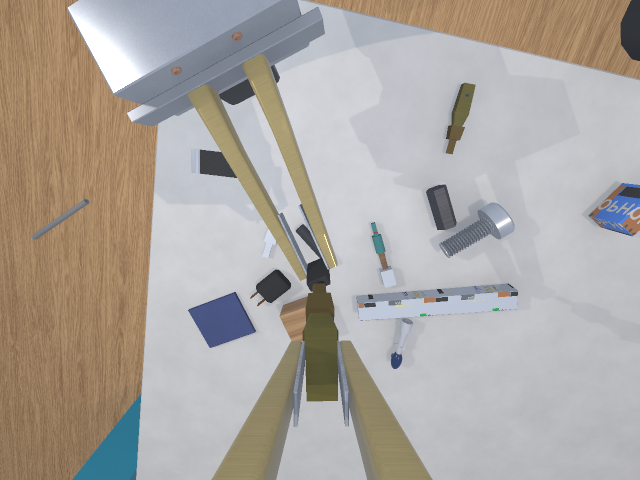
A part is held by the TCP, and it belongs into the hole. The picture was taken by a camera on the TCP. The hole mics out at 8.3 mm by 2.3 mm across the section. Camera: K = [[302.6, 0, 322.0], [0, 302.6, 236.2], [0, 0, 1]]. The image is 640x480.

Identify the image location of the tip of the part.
(319,284)

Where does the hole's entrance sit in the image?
(318,284)

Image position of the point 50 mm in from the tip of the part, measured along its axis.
(321,354)

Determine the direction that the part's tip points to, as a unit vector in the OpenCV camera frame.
[-0.03, -0.43, 0.90]

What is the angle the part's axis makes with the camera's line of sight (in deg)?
34°

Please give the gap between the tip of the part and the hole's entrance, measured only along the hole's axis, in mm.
3.0 mm

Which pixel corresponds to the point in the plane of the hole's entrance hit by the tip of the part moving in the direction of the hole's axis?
(319,281)

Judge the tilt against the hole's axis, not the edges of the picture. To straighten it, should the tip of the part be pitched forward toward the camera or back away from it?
The tip should be pitched back away from the camera.

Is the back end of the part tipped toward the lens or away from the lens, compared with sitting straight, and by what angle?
Away from the lens, 2°

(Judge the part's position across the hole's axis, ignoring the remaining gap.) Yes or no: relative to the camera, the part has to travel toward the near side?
No

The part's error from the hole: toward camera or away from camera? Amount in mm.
Toward camera, 1.8 mm.

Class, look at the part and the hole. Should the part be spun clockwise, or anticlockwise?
anticlockwise

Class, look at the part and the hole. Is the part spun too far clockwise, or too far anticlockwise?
clockwise

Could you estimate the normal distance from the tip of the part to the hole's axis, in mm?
1.8 mm
